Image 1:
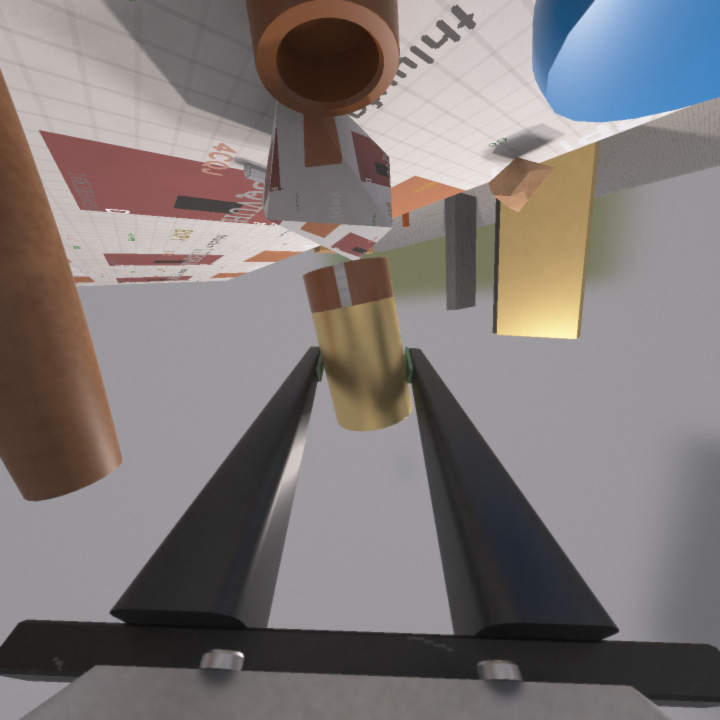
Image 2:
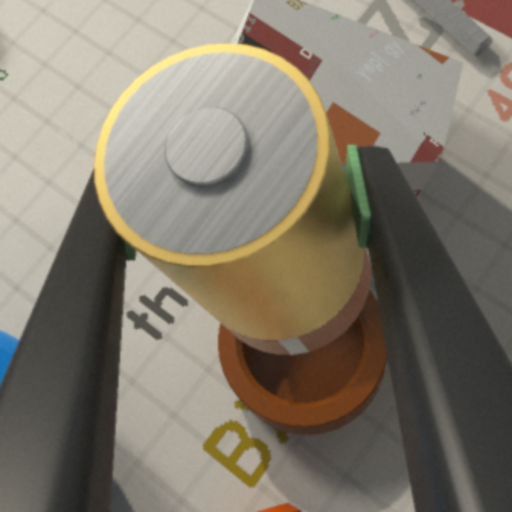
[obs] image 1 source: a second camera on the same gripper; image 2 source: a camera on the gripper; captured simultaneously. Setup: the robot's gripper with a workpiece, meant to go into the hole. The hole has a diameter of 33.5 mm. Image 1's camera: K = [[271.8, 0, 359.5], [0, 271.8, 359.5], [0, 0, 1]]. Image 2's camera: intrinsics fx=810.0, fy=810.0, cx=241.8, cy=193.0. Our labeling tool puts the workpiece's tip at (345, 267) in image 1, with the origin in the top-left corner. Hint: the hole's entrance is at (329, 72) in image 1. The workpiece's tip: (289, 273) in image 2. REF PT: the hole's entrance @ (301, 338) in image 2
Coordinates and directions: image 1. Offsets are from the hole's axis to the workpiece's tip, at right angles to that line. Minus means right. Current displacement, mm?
1.1 mm

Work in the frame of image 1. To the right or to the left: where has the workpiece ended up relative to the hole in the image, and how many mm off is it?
To the left, 1.1 mm

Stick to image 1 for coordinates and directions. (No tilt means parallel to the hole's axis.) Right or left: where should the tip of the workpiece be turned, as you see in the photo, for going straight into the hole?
right

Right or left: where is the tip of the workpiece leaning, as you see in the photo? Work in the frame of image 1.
left

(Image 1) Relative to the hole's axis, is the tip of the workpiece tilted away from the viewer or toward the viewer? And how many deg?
1° away

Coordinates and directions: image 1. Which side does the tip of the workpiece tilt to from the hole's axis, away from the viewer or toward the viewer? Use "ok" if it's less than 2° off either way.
ok

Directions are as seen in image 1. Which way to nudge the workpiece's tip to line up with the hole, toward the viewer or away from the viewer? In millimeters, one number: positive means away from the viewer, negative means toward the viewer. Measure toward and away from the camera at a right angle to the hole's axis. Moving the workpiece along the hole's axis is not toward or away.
0.2
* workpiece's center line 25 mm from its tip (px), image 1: (357, 331)
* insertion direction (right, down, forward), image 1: [-0.09, -0.97, -0.23]
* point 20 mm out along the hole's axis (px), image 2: (297, 321)
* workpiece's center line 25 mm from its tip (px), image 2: (263, 233)
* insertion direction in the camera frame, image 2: [0.13, 0.38, 0.92]
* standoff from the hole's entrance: 61.4 mm
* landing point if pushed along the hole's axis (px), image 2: (305, 339)
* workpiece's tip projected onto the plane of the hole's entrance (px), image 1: (325, 72)

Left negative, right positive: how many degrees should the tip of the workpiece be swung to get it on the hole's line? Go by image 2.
-6°
